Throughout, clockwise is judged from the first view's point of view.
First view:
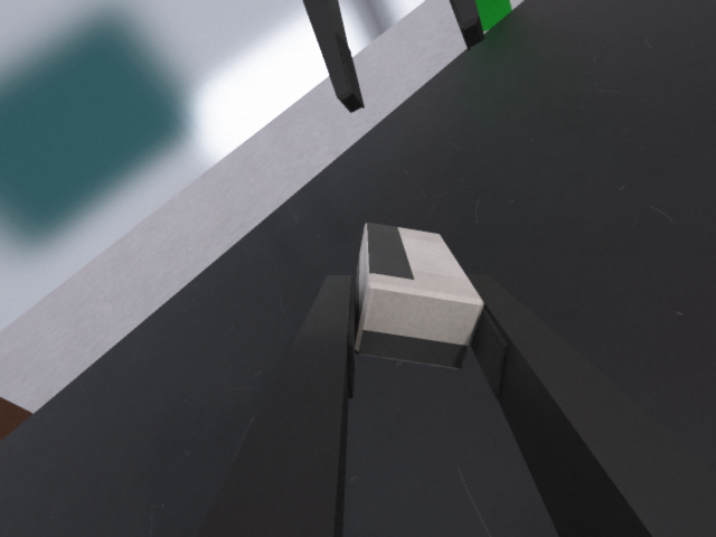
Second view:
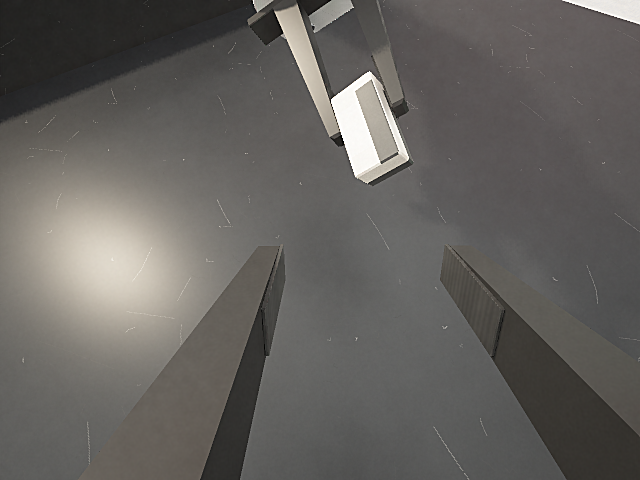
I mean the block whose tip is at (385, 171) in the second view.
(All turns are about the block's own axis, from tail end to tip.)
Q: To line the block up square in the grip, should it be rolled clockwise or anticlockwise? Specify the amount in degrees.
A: 9.9° anticlockwise
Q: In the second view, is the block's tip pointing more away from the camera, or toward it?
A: toward
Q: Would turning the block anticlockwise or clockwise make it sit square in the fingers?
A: anticlockwise
